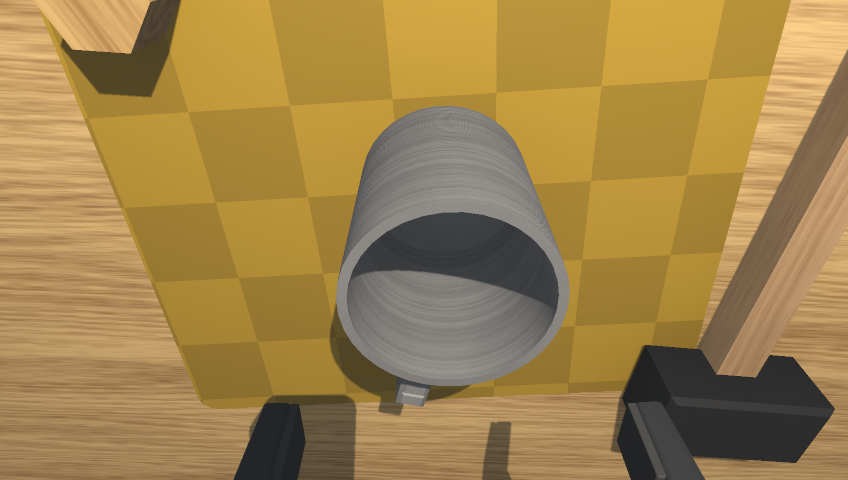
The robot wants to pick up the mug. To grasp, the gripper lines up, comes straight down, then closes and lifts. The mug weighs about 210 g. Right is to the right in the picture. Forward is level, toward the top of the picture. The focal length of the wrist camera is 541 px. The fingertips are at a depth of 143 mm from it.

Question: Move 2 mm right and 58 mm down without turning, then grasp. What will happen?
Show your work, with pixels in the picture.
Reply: Open fingertips: (337, 289) and (575, 288)
Their height above the table: 76 mm
Way in: clear.
The fingers overlap it by 13 mm from their tips.
Width at the pads: 76 mm
Once gripped, the pads press on it head-on.
Weight: about 210 g
Center of mass: (443, 239), 3 mm horizontally from the middle of where it's gripped
The pads can hold that.
Answer: It's held firmly, and lifts cleanly.

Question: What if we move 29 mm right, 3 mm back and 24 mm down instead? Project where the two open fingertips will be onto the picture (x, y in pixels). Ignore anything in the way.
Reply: (414, 364) and (691, 363)

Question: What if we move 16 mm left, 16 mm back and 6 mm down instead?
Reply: (256, 441) and (546, 441)

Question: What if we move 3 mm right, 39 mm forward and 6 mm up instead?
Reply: (287, 324) and (678, 323)
